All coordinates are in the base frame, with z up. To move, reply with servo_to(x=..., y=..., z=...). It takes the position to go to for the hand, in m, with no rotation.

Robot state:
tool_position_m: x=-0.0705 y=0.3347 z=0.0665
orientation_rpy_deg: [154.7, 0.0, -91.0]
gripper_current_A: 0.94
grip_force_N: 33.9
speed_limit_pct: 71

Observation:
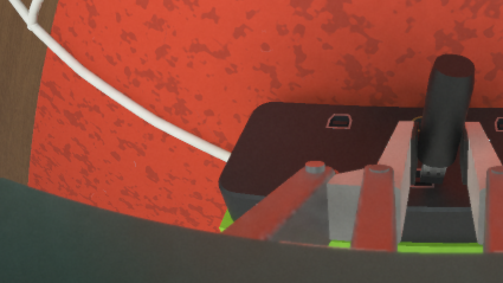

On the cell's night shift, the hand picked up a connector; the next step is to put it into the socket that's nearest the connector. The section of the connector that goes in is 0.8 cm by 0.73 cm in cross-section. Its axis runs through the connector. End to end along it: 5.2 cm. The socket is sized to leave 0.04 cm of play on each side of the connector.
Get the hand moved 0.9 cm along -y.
servo_to(x=-0.0705, y=0.3257, z=0.0665)
